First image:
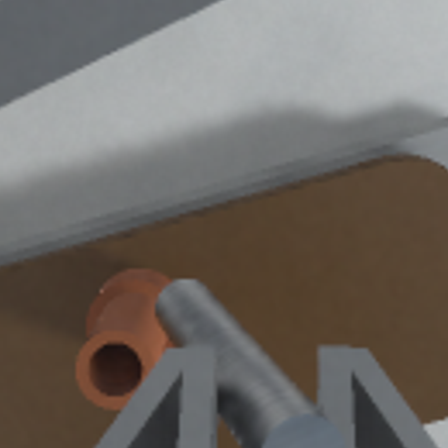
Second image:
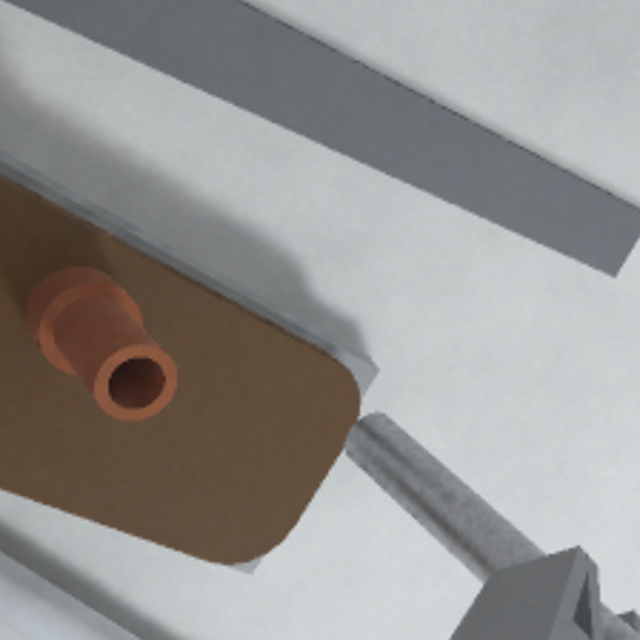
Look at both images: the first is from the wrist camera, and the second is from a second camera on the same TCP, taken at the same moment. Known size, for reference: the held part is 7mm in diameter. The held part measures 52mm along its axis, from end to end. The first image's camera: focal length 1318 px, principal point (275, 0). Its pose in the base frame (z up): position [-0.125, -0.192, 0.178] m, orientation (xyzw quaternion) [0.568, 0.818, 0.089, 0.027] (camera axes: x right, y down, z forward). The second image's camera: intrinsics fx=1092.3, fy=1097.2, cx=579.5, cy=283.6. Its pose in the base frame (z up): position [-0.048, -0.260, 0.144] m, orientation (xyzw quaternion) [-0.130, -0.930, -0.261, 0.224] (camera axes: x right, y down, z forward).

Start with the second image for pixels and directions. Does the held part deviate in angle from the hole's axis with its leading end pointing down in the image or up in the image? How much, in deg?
Up, 12°
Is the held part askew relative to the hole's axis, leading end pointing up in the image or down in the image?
Up
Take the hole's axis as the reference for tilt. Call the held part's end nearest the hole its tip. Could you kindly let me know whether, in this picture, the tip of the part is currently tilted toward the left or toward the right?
The tip is tilted toward the left.
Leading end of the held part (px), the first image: (185, 308)
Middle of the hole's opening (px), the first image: (115, 369)
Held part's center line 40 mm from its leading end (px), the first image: (267, 412)
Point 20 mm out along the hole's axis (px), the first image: (96, 413)
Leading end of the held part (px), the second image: (368, 436)
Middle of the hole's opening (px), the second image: (137, 383)
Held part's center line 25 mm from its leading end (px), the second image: (493, 549)
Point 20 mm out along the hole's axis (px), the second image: (183, 438)
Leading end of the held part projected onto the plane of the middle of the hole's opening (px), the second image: (273, 356)
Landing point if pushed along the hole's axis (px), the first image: (199, 257)
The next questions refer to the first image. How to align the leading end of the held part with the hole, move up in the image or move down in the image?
Down
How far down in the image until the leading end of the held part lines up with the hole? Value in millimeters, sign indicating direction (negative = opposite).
15.6
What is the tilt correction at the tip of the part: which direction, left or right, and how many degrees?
Right, 14°
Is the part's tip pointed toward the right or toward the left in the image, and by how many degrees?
Toward the left, 14°
